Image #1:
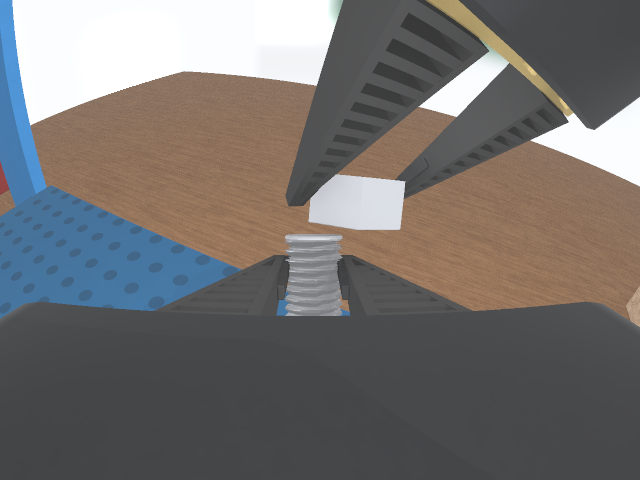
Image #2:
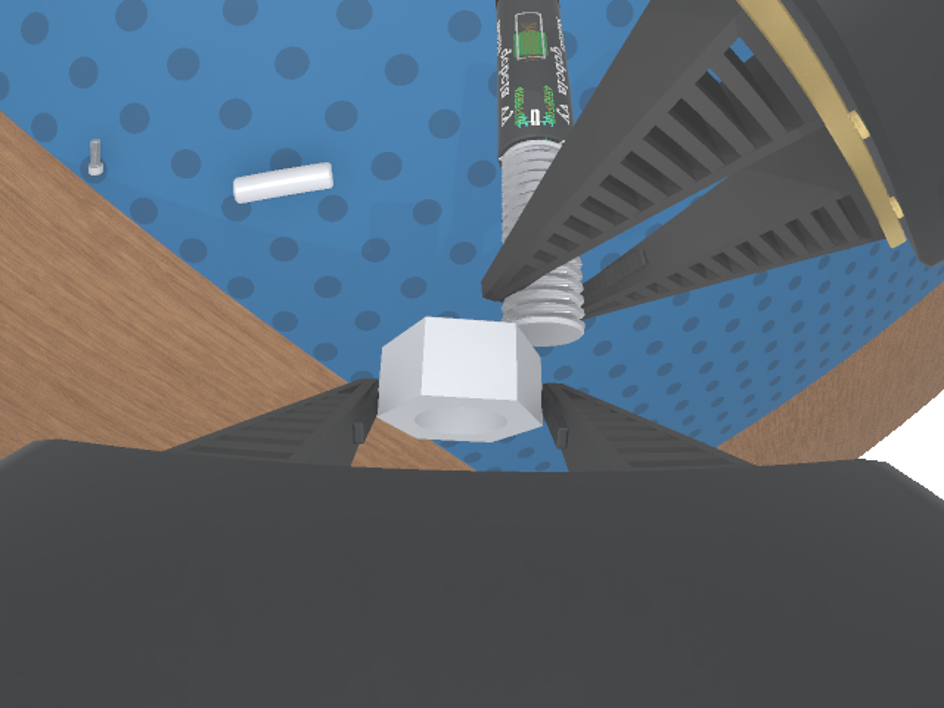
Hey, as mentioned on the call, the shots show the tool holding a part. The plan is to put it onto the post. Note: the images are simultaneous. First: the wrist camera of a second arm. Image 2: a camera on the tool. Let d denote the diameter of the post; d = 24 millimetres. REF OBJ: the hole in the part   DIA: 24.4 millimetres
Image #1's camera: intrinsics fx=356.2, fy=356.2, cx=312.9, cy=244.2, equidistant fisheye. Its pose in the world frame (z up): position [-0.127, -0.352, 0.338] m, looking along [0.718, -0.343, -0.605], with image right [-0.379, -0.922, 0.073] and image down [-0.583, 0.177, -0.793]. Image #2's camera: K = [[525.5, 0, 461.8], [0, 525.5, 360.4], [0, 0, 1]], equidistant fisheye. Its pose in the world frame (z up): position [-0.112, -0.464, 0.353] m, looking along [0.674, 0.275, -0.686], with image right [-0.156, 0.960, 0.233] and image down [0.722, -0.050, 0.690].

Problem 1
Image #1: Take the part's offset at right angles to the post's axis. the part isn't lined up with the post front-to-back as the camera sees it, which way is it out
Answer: back, away from the camera
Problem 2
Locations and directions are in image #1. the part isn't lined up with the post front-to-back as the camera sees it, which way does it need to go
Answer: forward, toward the camera
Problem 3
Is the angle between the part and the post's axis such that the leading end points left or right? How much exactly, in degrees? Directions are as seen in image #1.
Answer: 5.0 degrees left
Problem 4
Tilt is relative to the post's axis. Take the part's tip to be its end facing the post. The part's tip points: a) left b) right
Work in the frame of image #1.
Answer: a
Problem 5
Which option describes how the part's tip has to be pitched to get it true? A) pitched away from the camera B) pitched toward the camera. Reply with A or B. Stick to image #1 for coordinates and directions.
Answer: B
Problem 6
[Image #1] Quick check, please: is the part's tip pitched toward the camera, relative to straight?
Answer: No
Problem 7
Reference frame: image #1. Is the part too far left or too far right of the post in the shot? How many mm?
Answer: Right, 16.3 mm
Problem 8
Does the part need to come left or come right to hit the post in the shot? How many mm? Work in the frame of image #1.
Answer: Left, 16.3 mm
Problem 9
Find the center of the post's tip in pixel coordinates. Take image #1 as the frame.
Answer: (313, 235)
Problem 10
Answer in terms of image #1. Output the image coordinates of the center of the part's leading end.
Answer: (352, 222)
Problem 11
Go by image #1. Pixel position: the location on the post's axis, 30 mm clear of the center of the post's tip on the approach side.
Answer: (313, 160)
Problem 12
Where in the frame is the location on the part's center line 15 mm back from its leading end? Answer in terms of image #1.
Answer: (355, 188)
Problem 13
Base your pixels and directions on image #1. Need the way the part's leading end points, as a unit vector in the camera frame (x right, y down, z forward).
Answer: [-0.08, 0.98, 0.20]
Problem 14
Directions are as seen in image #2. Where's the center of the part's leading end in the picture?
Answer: (462, 351)
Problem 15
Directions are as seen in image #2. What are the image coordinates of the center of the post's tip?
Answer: (543, 335)
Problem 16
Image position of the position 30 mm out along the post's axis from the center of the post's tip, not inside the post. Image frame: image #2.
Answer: (543, 443)
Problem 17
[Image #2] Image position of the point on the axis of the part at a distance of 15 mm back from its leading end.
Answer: (461, 402)
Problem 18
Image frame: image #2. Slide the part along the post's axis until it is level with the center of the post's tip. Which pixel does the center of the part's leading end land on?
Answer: (463, 334)
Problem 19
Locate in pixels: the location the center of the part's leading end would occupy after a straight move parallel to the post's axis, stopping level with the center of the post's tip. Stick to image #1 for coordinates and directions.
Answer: (352, 233)
